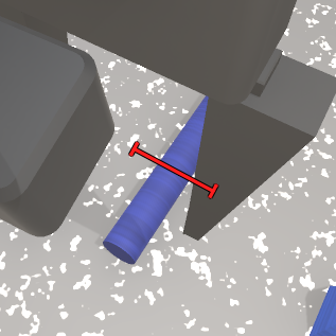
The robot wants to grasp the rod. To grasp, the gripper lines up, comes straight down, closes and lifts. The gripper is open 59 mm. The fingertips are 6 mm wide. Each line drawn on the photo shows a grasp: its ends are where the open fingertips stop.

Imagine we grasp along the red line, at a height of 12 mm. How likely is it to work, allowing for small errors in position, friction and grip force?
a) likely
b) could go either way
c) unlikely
a
